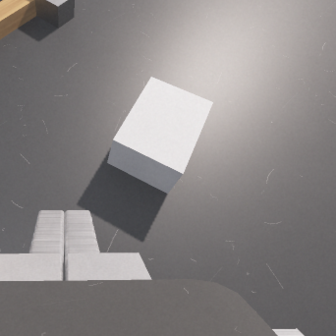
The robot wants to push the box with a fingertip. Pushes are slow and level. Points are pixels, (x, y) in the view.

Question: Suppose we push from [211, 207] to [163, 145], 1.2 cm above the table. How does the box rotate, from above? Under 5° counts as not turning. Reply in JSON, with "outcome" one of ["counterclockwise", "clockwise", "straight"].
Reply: {"outcome": "clockwise"}
